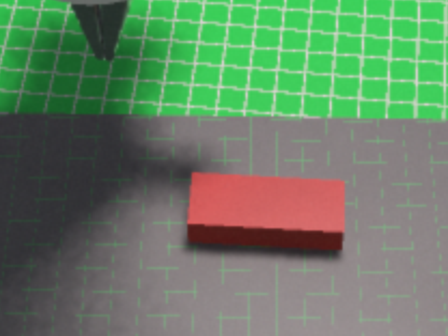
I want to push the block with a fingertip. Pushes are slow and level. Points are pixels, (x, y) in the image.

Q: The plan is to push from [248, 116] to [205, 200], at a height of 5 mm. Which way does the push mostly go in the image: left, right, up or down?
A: down

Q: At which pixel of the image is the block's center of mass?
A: [266, 211]

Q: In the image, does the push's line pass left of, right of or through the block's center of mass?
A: Left of it

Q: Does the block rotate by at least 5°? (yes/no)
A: yes
